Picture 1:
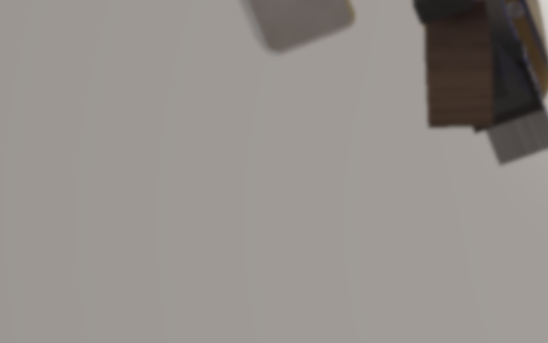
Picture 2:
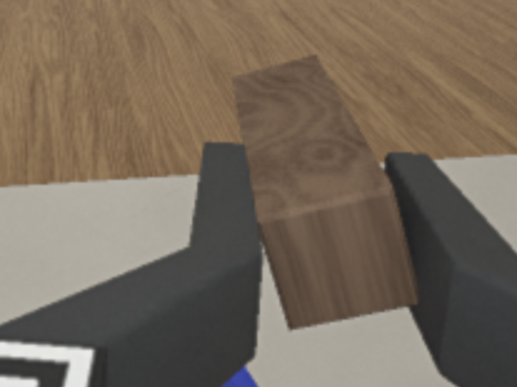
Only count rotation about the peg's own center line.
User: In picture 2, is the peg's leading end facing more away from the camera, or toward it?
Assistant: Away
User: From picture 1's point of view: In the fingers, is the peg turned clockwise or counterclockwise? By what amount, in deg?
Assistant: Clockwise, 19 degrees
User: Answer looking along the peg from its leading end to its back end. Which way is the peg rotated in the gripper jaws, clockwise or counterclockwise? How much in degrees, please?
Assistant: Clockwise, 19 degrees
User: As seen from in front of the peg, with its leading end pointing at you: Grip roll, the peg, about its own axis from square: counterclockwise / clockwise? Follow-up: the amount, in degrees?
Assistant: Clockwise, 19 degrees
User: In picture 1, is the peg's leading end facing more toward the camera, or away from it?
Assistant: Toward
